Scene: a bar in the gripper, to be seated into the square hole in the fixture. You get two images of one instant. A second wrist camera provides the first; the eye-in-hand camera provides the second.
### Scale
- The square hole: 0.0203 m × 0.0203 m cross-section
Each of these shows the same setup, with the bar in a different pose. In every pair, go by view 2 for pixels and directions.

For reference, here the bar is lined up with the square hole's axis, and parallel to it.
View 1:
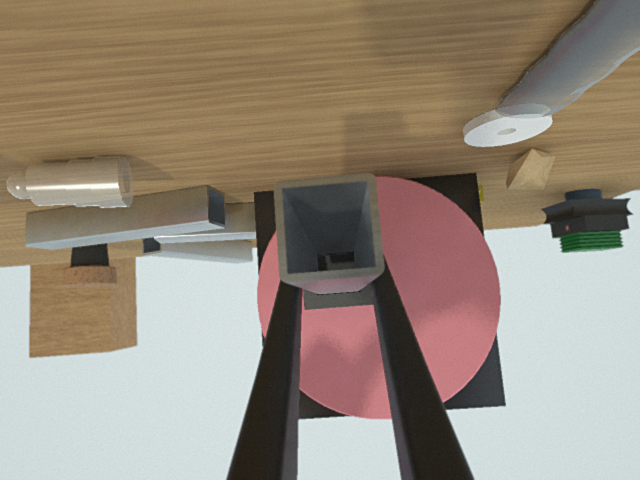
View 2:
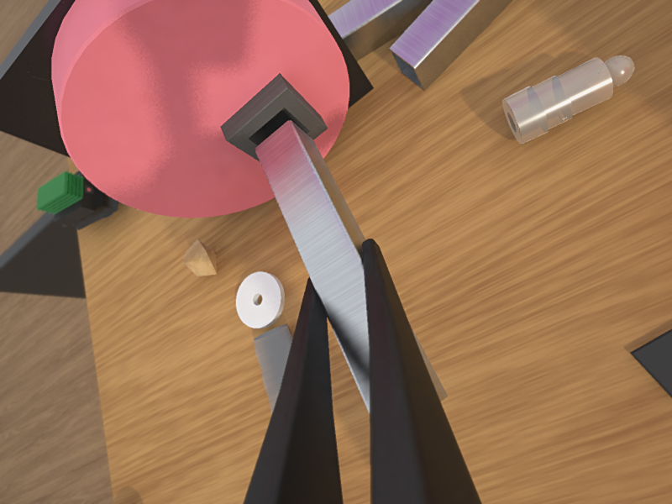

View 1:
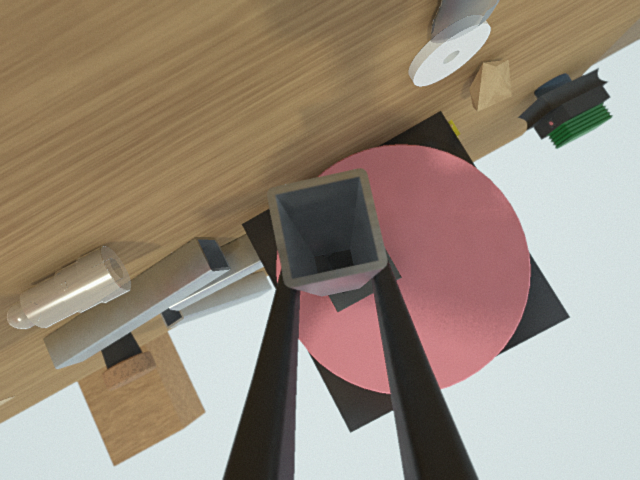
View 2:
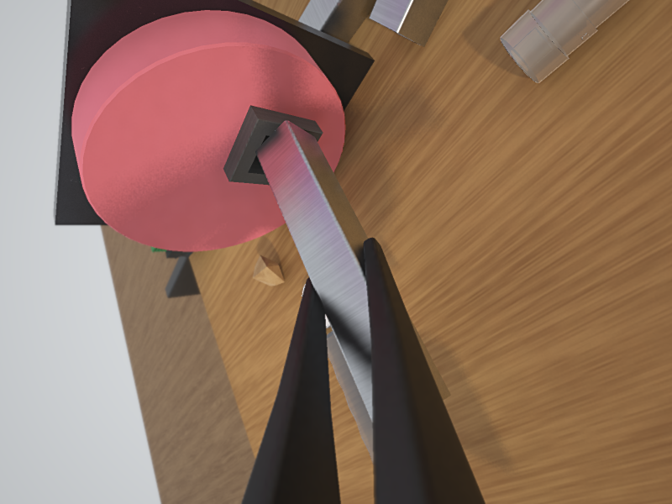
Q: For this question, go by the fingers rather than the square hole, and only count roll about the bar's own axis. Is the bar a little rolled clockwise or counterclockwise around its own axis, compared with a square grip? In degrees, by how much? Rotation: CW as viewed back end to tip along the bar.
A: 8° counterclockwise
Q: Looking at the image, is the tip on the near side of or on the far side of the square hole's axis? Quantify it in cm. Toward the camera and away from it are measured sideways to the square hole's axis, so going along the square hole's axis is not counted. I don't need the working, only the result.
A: 0.50 cm to the near side
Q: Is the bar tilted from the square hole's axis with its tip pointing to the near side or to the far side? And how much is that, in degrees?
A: 3° to the near side
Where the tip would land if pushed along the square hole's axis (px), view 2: (284, 143)

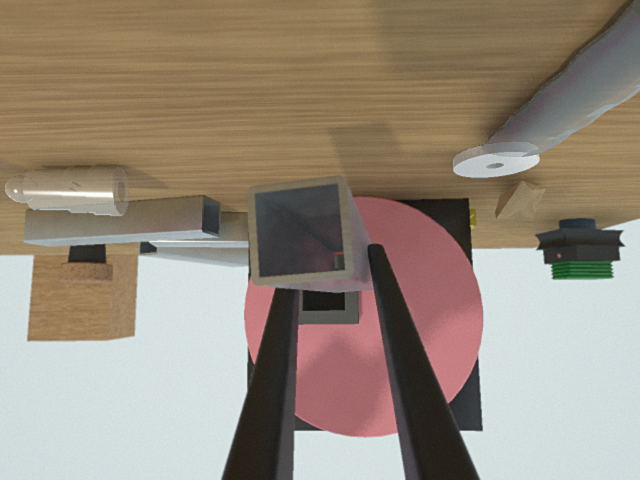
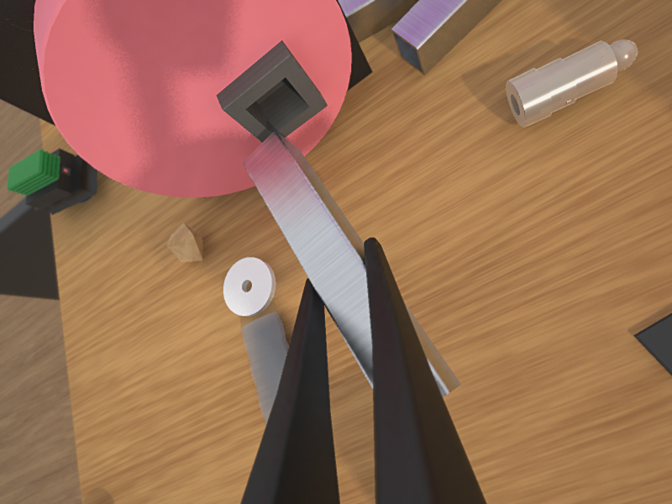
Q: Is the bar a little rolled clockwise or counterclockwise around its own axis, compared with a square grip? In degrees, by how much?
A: 0°
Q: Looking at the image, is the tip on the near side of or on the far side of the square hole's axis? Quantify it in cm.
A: 1.22 cm to the far side
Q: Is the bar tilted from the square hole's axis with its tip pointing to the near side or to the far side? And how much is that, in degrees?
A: 3° to the far side
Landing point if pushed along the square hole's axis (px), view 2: (263, 138)

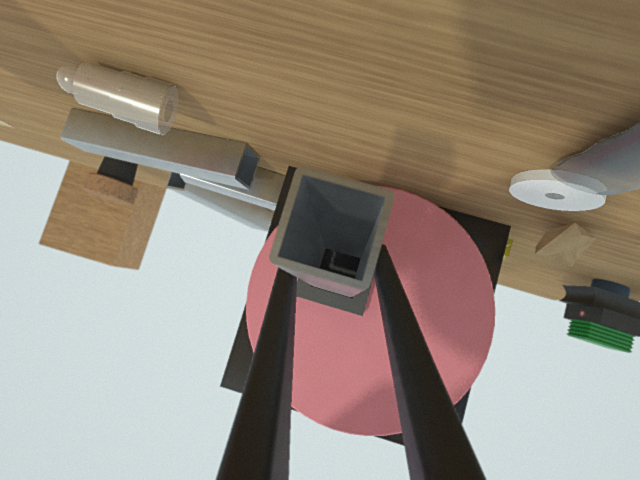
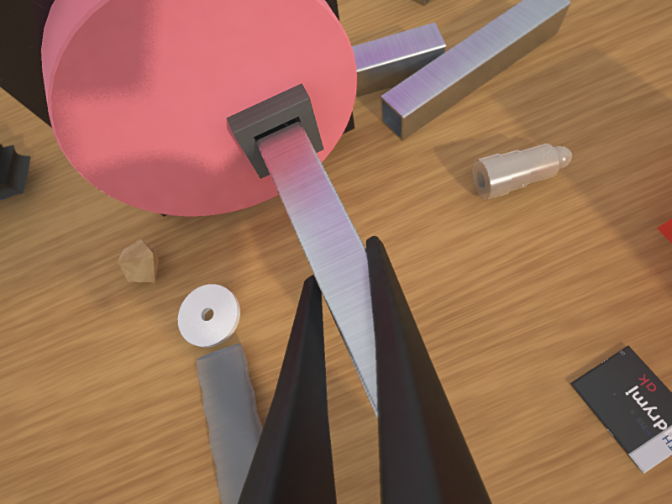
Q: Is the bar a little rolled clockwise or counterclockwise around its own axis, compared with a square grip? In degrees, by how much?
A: 21° clockwise
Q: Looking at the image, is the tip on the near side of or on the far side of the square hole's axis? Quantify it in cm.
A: 0.01 cm to the far side
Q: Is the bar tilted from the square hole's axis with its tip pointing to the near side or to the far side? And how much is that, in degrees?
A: 0°
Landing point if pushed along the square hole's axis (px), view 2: (282, 142)

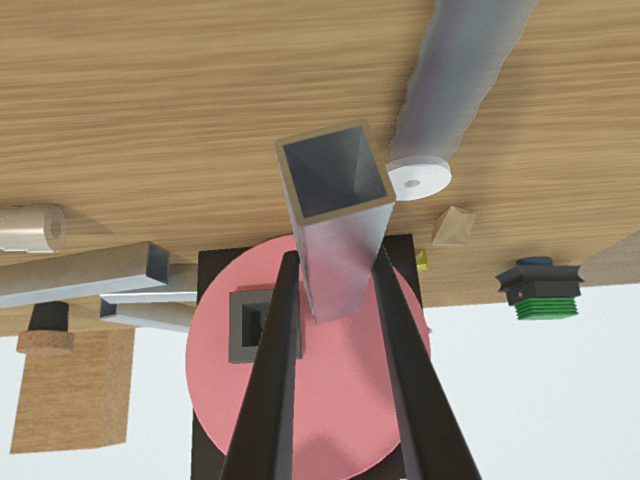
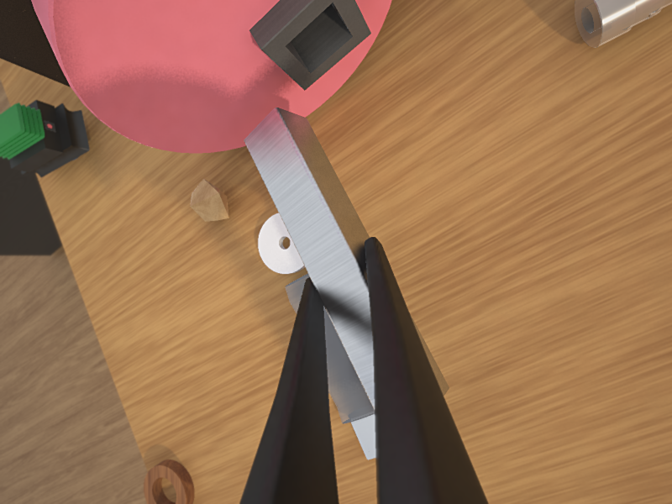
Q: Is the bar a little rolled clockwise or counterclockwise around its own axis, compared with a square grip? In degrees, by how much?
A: 12° counterclockwise
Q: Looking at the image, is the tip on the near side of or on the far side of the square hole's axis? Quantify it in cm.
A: 1.29 cm to the far side
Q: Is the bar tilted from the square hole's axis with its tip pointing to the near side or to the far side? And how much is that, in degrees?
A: 0°
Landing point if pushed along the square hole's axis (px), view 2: (263, 108)
